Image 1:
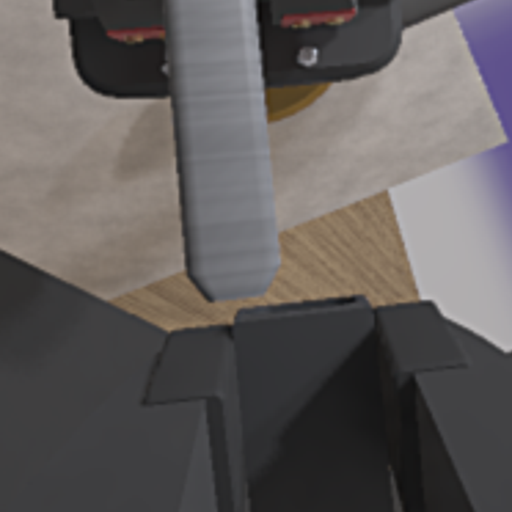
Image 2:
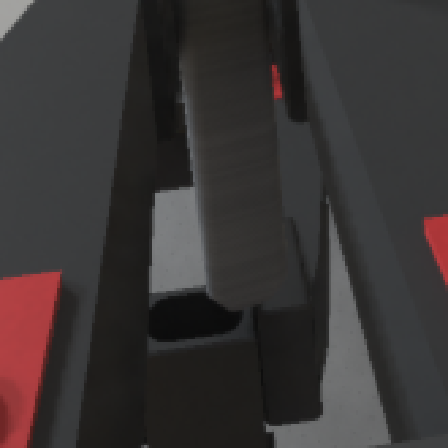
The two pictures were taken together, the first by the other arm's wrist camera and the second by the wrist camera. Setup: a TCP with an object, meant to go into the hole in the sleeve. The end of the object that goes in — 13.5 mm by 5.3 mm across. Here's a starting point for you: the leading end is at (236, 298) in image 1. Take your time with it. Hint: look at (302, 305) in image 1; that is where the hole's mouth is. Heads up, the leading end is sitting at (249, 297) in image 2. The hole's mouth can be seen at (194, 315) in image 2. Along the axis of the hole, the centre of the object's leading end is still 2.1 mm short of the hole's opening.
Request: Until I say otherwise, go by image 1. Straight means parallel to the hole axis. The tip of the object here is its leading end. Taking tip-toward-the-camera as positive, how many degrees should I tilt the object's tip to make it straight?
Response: -3 degrees
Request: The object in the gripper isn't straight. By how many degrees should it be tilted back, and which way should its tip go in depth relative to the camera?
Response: 3°, tip away from the camera
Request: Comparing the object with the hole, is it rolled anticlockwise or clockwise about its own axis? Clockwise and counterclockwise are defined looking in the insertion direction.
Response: anticlockwise
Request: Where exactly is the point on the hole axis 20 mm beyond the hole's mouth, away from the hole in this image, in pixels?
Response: (288, 166)
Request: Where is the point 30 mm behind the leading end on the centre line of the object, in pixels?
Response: (217, 91)
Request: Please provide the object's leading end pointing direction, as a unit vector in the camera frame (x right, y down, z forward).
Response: [0.11, 0.99, -0.12]
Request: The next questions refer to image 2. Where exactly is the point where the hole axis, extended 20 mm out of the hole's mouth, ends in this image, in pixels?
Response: (181, 213)
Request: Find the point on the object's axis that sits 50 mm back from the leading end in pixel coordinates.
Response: (223, 36)
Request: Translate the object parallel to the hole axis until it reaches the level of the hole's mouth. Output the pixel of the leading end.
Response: (250, 307)
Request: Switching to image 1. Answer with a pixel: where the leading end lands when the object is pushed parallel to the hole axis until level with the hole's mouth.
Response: (237, 313)
